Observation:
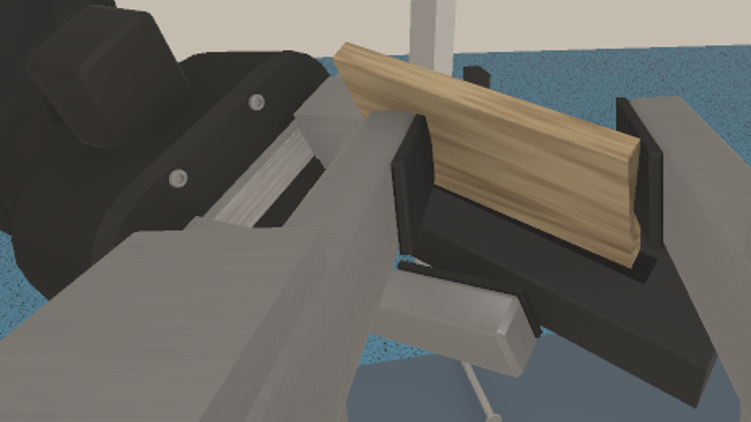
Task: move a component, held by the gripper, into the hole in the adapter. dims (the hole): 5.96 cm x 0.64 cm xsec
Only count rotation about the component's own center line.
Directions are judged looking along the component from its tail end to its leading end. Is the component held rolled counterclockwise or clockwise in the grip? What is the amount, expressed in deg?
30 degrees clockwise
